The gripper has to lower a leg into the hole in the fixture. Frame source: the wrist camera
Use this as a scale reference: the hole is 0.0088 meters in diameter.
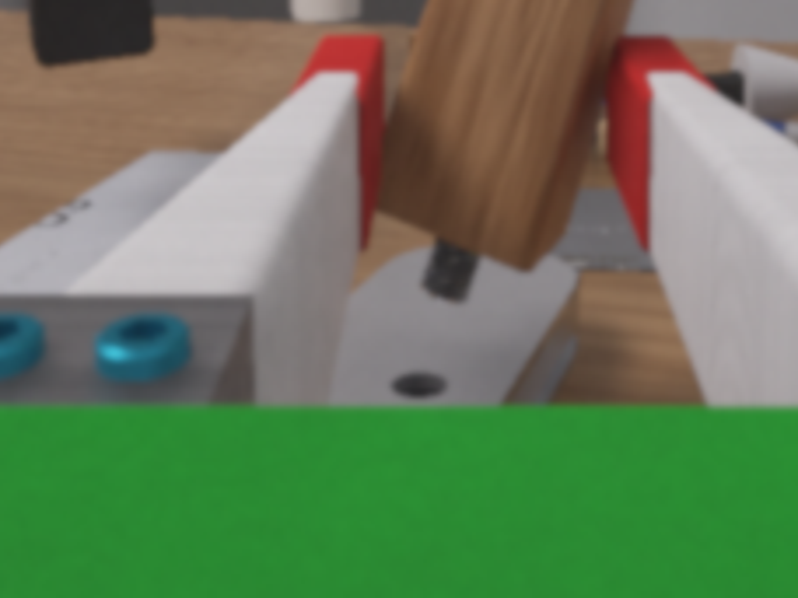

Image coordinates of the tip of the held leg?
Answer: [443, 293]
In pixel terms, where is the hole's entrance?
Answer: [419, 385]
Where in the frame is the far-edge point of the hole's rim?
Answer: [419, 372]
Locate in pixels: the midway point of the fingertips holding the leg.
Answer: [495, 99]
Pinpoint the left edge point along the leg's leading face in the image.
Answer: [419, 286]
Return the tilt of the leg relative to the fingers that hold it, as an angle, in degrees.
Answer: 92.3
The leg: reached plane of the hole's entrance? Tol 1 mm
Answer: No
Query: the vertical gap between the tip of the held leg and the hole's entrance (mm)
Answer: 11
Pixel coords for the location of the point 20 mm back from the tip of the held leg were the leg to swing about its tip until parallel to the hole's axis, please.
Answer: [443, 166]
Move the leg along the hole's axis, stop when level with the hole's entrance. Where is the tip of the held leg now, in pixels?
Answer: [443, 364]
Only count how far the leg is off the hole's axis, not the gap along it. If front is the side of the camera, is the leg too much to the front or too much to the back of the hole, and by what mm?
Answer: Too much to the back, 7 mm.
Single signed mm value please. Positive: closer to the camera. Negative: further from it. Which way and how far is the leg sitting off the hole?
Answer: -7
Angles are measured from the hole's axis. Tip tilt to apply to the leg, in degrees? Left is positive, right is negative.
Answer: -17.2°
